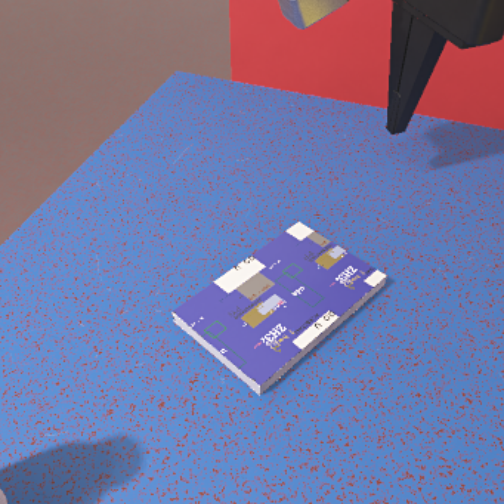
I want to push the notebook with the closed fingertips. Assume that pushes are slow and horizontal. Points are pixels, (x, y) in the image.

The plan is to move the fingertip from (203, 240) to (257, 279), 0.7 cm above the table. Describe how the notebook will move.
It slides along with almost no turn.
